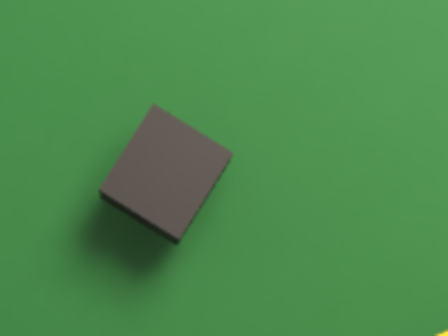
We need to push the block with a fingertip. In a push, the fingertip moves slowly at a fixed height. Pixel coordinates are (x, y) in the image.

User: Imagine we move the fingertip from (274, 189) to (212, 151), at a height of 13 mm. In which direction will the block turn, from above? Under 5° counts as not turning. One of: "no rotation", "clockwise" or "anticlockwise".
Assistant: anticlockwise
